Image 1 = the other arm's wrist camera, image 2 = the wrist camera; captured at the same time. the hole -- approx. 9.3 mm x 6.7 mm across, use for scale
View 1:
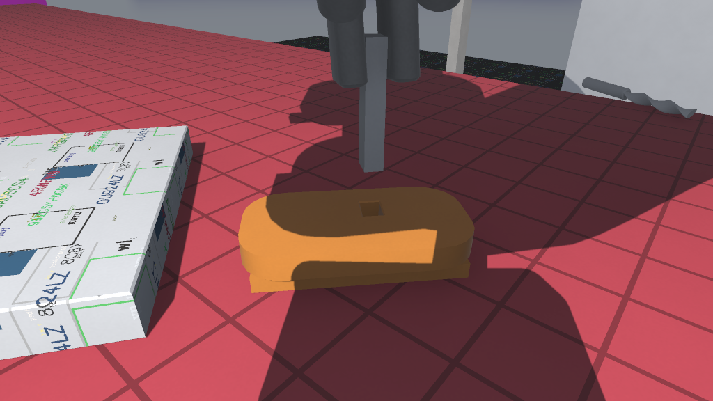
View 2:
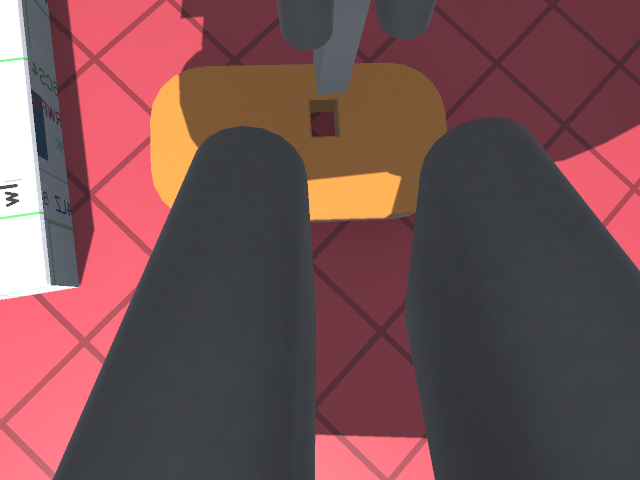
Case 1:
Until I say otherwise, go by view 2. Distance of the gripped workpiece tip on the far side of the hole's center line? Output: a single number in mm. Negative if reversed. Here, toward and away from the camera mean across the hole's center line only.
4.0
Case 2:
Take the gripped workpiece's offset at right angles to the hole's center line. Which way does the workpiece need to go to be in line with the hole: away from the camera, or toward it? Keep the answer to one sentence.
It needs to go toward the camera.
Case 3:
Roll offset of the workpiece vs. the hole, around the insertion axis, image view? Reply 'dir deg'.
ccw 4
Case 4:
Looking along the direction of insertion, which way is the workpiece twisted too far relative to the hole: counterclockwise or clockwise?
counterclockwise
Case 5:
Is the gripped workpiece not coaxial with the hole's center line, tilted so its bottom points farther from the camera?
No
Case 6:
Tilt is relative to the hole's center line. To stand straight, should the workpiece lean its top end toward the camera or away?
toward
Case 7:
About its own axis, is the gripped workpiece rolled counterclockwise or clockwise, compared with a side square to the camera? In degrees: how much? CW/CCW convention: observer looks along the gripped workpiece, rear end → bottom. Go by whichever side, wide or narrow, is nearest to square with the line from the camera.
17° counterclockwise
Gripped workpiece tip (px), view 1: [370, 166]
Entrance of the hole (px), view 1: [371, 208]
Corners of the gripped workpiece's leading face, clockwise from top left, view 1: [358, 162], [377, 161], [383, 171], [364, 172]
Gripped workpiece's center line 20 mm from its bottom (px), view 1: [372, 104]
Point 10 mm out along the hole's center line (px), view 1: [371, 180]
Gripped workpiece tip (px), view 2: [329, 75]
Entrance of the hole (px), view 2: [324, 117]
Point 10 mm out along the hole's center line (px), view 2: [328, 99]
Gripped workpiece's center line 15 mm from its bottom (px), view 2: [337, 32]
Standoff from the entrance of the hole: 13.0 mm
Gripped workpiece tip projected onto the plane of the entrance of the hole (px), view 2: [324, 101]
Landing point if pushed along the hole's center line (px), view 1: [369, 202]
